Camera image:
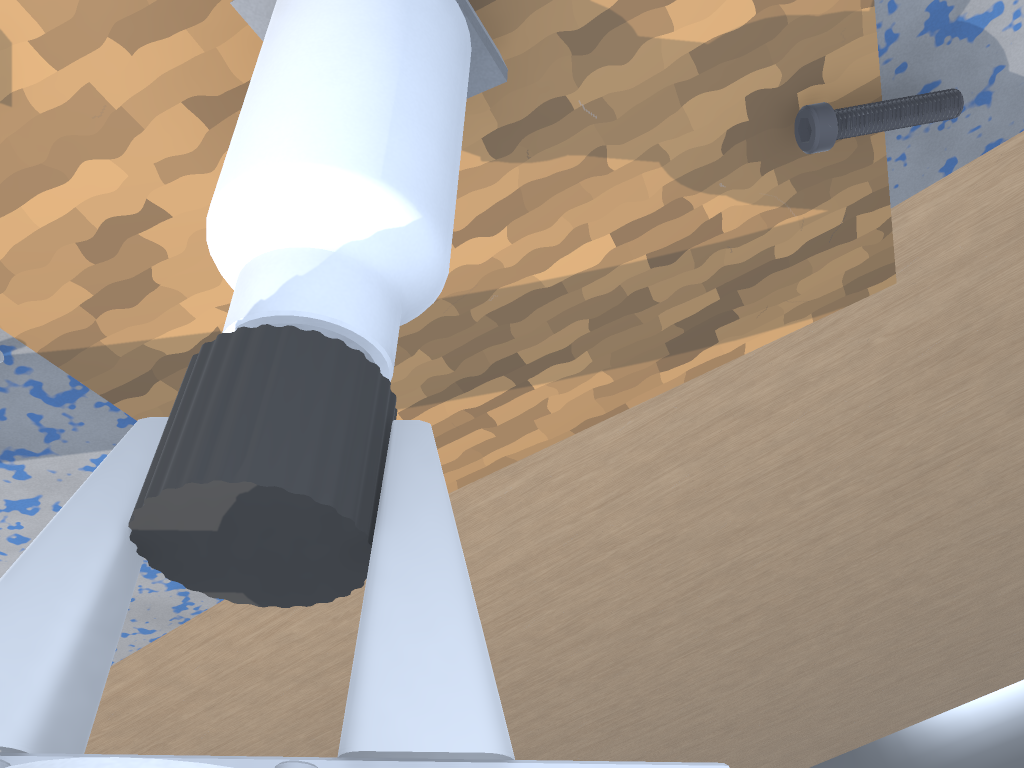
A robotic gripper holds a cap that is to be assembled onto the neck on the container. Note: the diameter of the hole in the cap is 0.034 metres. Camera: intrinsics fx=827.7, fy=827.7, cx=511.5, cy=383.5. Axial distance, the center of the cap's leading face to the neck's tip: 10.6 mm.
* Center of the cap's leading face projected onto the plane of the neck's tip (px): (303, 351)
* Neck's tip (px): (307, 365)
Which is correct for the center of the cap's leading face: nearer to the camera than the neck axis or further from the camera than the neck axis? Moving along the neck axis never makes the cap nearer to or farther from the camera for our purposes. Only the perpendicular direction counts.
Nearer
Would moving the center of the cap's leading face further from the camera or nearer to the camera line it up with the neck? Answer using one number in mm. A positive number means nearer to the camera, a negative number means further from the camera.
-4.5
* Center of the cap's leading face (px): (293, 399)
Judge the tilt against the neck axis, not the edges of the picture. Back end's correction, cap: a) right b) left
a
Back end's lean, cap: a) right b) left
b
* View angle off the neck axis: 57.6 degrees
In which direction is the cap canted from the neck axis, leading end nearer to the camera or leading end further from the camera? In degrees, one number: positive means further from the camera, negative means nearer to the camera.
+9.3
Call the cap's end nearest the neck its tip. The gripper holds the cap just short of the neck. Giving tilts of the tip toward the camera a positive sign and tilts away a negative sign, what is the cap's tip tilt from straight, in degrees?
-9.3°
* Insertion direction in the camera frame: [0.04, -0.84, 0.54]
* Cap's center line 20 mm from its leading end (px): (270, 490)
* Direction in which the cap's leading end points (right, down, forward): [0.01, -0.74, 0.67]
